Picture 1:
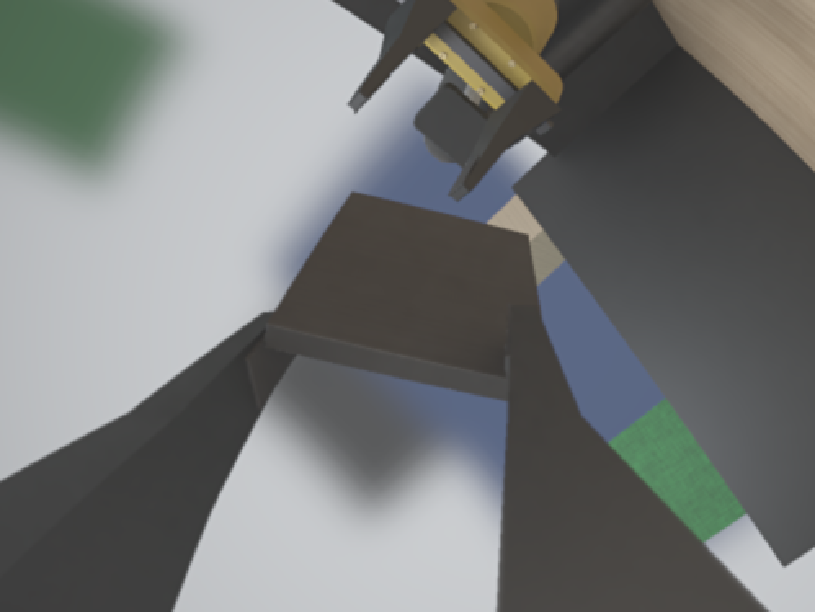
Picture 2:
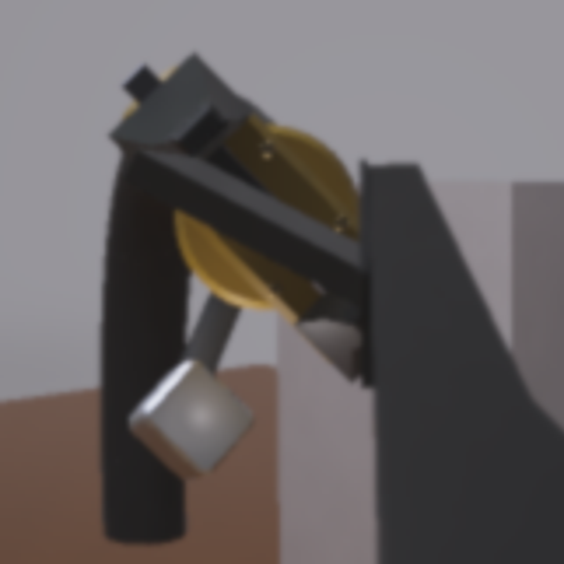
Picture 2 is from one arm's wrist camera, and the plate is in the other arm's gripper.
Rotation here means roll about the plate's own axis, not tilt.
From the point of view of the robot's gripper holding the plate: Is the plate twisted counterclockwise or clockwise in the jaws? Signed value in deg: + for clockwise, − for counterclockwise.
18
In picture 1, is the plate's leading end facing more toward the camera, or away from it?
away
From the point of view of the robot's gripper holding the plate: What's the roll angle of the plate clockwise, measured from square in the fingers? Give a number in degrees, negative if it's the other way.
18
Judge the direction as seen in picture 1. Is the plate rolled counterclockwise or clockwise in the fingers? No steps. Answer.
clockwise
